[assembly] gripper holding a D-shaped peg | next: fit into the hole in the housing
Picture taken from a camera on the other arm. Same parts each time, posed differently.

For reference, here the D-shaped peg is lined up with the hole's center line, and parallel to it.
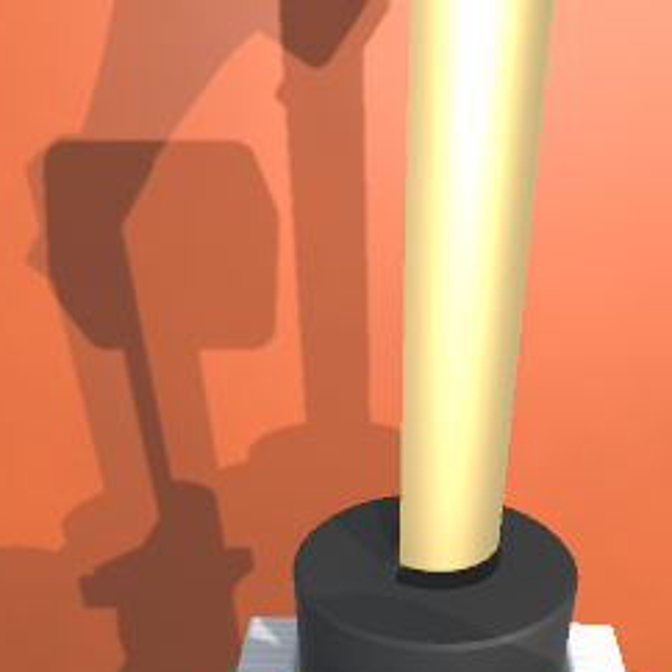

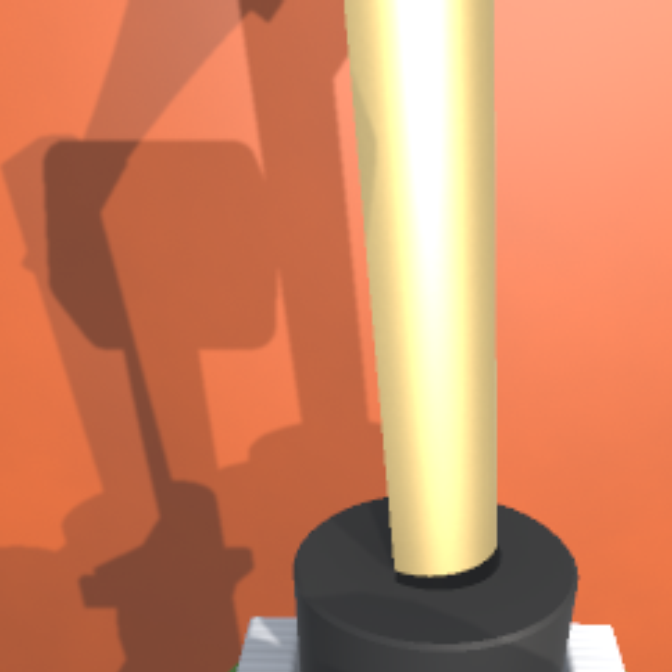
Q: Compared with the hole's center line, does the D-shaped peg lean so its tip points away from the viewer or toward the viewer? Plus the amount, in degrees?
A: Toward, 2°
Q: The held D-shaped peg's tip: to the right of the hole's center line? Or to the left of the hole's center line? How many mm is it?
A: 0 mm
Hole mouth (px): (435, 552)
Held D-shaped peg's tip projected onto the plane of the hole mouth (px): (434, 550)

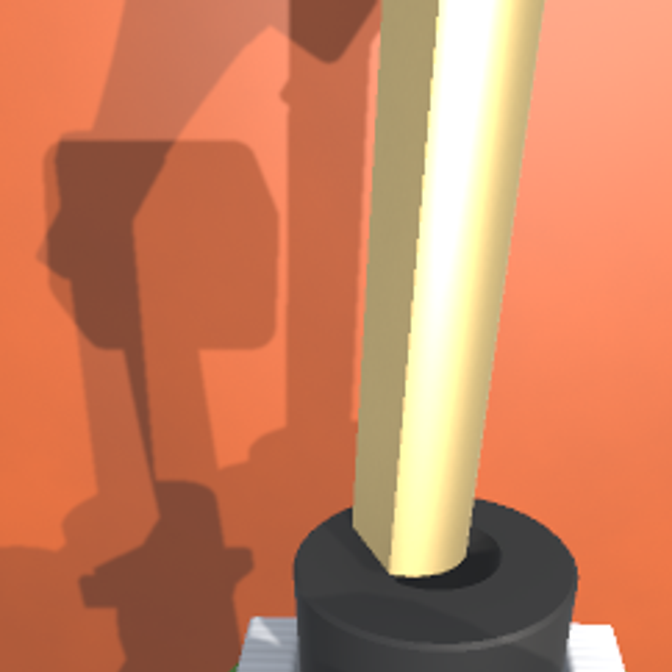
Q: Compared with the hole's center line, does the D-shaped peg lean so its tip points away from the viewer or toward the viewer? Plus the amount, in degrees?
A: Toward, 4°
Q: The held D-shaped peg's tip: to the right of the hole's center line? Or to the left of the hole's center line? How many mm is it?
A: Left, 5 mm
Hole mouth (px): (435, 552)
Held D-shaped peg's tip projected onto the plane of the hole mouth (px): (403, 556)

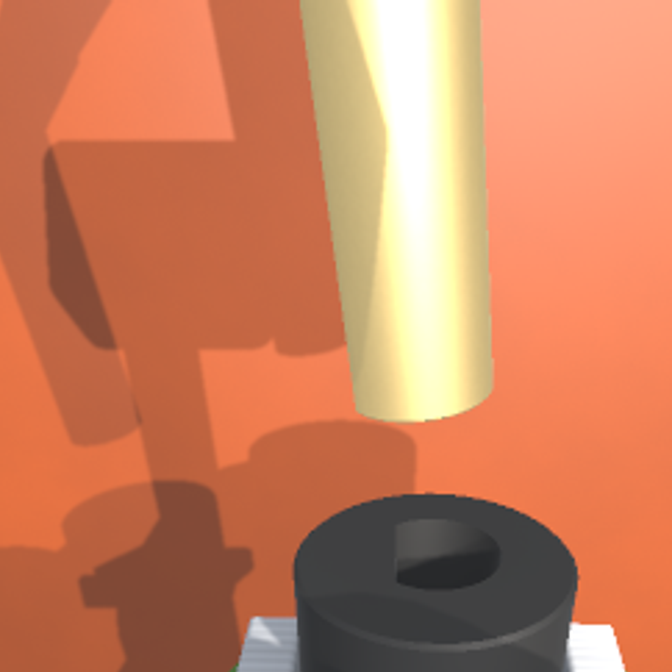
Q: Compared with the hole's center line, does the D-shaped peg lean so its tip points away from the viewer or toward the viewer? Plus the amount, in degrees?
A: 0°
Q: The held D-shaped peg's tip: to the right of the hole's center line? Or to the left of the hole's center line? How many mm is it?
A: Left, 3 mm
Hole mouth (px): (435, 552)
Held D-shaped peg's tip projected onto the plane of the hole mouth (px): (414, 565)

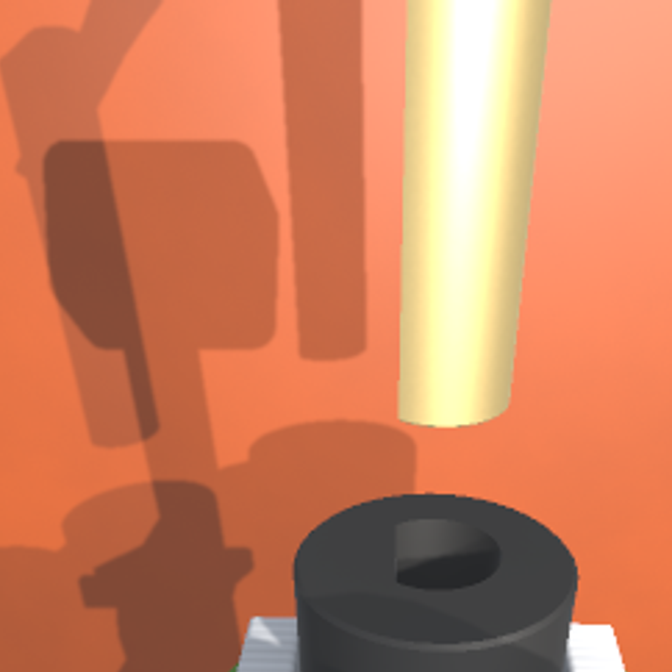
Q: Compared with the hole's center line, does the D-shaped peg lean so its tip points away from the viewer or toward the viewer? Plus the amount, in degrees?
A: 0°
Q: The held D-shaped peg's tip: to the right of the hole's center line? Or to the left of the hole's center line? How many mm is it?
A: 0 mm
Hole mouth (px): (435, 552)
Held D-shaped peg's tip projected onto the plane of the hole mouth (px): (432, 552)

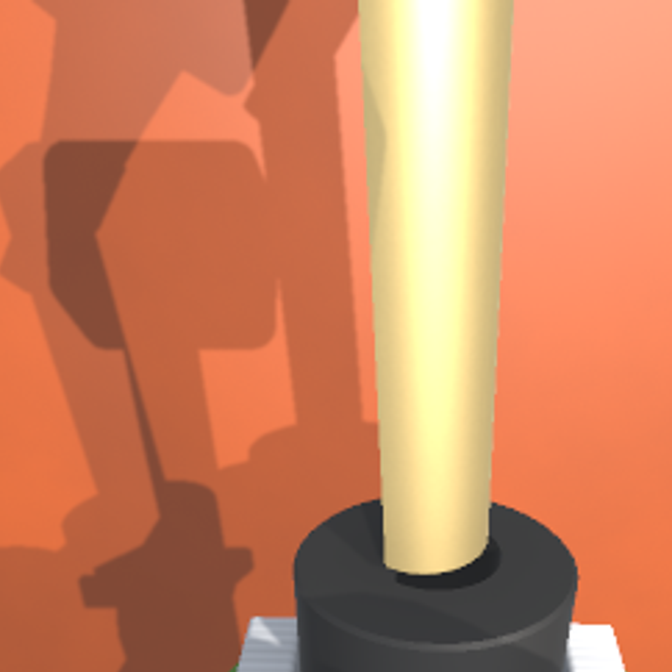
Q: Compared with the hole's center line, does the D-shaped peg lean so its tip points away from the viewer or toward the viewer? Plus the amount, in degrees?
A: Away, 3°
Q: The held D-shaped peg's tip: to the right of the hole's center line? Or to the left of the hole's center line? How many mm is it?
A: Left, 2 mm
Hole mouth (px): (435, 552)
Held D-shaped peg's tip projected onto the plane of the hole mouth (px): (424, 552)

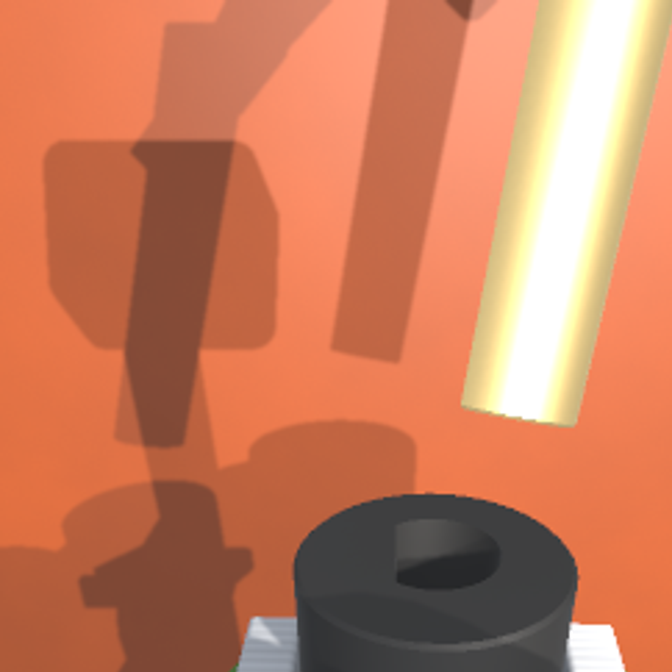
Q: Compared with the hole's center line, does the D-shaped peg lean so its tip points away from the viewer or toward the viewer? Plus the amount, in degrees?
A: Toward, 20°
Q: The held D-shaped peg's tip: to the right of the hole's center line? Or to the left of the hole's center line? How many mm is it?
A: Right, 9 mm
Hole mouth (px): (435, 552)
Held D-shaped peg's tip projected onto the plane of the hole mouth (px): (490, 564)

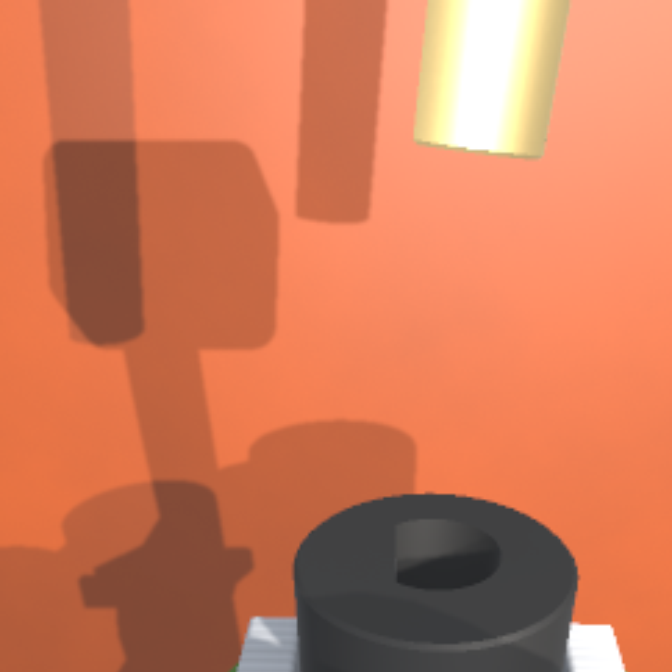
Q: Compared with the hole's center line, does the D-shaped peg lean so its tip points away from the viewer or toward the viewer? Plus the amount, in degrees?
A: Toward, 6°
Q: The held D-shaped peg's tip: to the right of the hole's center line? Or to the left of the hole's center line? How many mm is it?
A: Right, 1 mm
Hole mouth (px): (435, 552)
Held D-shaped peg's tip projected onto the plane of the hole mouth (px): (439, 552)
